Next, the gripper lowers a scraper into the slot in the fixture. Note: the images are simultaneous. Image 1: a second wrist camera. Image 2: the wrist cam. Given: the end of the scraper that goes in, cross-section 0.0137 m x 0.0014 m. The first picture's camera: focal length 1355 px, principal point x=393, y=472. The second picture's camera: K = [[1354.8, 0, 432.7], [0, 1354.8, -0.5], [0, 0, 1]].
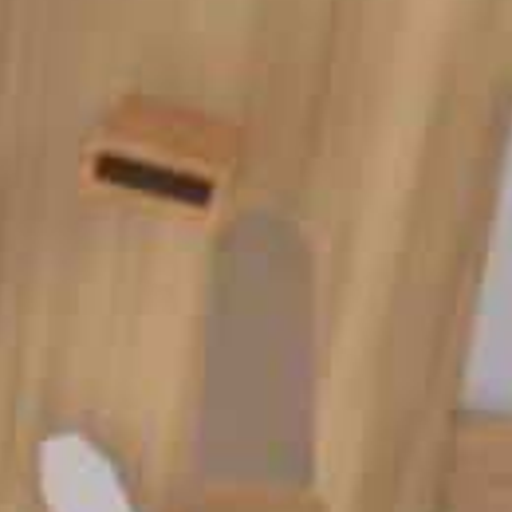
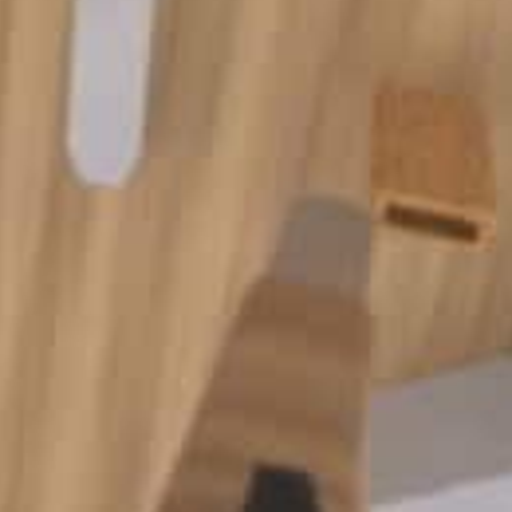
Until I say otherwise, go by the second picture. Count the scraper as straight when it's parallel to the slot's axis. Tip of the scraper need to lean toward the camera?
Yes
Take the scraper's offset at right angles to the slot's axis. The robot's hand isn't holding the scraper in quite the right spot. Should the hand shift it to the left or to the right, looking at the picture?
It should shift it to the right.
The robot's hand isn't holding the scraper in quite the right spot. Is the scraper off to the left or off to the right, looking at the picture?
It's off to the left.
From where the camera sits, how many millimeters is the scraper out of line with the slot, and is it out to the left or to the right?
15.9 mm, to the left
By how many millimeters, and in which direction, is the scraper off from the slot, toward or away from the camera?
4.8 mm toward the camera
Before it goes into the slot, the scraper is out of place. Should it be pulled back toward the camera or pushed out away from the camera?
Pushed out
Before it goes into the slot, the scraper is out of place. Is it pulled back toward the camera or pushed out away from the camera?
Pulled back
